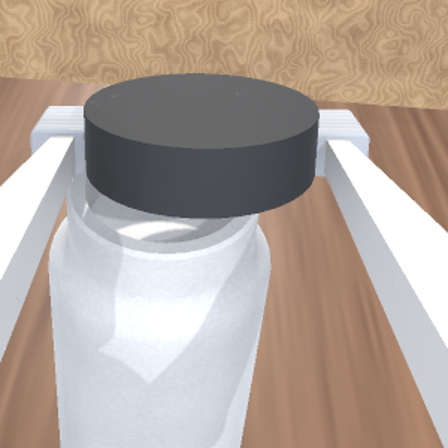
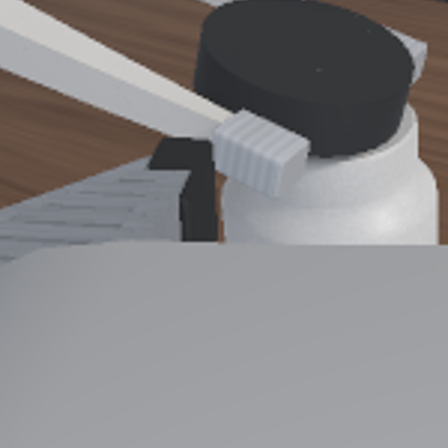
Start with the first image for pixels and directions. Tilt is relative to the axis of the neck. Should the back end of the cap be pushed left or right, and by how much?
Right, 3.1°
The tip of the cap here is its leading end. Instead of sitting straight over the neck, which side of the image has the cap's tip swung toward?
Right
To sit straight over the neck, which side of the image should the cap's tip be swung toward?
Left
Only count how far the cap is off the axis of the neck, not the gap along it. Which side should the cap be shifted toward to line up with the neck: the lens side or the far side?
the far side
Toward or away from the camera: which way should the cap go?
Away from the camera
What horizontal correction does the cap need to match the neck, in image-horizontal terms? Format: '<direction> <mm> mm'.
left 6.6 mm
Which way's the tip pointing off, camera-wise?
Toward the camera.
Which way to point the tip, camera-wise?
Away from the camera.
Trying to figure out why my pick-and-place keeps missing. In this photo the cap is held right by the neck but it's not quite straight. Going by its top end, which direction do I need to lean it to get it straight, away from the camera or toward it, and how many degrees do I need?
Toward the camera, 13.7°
